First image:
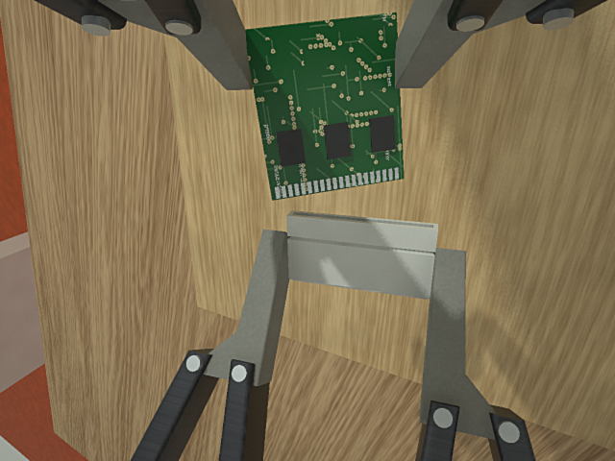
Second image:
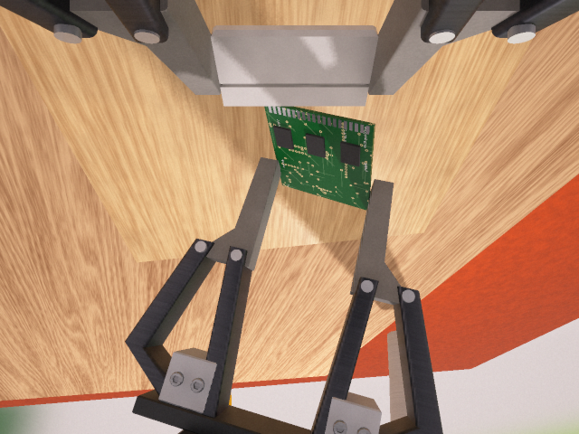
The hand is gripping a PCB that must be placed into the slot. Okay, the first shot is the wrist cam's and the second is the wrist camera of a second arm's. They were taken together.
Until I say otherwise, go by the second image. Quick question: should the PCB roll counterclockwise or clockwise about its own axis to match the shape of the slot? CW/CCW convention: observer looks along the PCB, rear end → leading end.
Clockwise
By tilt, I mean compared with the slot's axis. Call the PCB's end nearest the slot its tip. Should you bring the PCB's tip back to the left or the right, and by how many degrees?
The right, 7°
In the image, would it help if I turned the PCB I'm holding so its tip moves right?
Yes
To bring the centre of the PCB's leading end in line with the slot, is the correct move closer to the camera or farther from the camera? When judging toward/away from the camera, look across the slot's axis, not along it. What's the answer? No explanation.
Closer
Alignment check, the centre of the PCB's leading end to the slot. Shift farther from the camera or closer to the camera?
Closer
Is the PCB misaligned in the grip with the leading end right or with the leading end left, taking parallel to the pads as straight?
Left
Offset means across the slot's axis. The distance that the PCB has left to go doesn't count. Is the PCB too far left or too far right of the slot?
right
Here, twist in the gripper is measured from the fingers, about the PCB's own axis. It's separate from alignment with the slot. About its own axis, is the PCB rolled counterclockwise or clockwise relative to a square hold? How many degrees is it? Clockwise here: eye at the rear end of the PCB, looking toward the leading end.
11° counterclockwise
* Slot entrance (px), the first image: (359, 219)
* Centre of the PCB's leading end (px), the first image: (338, 189)
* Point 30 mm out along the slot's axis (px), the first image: (363, 118)
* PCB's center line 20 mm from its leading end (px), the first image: (332, 123)
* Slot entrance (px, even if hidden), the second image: (294, 101)
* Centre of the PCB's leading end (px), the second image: (316, 112)
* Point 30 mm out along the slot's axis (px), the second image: (294, 165)
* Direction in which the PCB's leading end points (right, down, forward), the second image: [-0.12, -0.59, -0.80]
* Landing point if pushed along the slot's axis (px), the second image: (317, 93)
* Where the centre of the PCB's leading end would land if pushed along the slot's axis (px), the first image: (338, 212)
